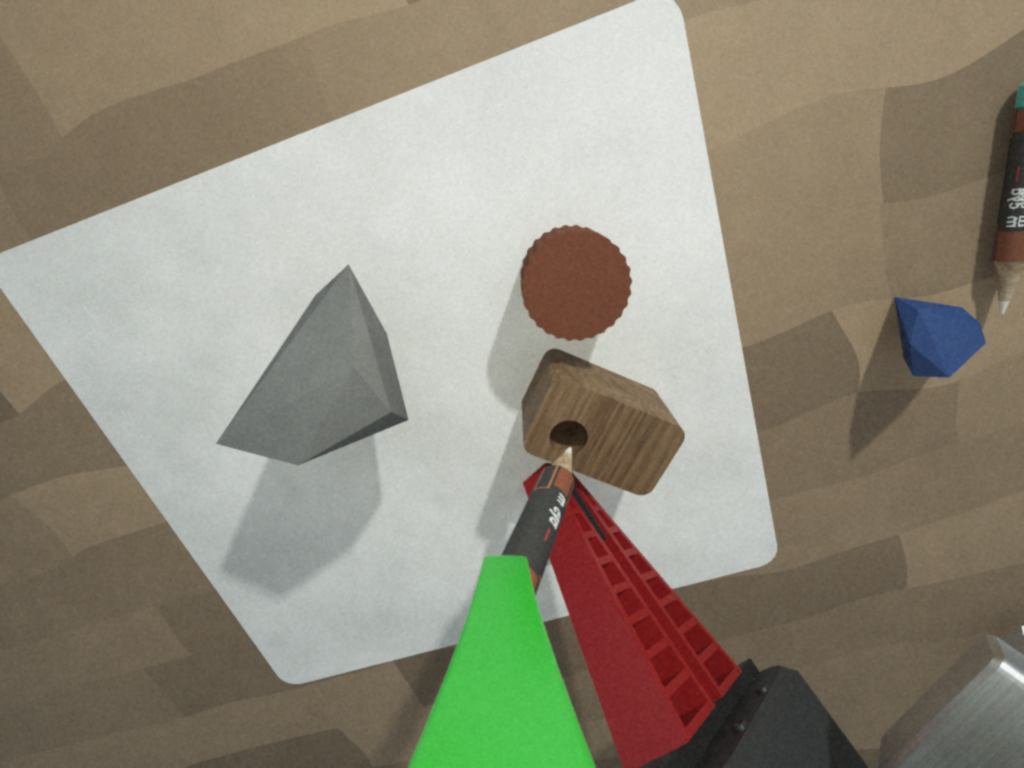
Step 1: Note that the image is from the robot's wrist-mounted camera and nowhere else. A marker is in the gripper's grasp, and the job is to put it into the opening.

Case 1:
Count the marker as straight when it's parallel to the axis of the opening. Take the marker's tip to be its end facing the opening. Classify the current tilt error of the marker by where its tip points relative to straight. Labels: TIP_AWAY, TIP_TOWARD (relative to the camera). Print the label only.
TIP_AWAY
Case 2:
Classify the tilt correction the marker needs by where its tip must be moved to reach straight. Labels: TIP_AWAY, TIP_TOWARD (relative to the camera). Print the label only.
TIP_TOWARD
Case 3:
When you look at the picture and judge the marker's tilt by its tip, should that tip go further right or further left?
The tip should go further left.
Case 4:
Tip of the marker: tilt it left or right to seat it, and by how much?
Left by 16°
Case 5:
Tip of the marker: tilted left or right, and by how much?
Right by 16°
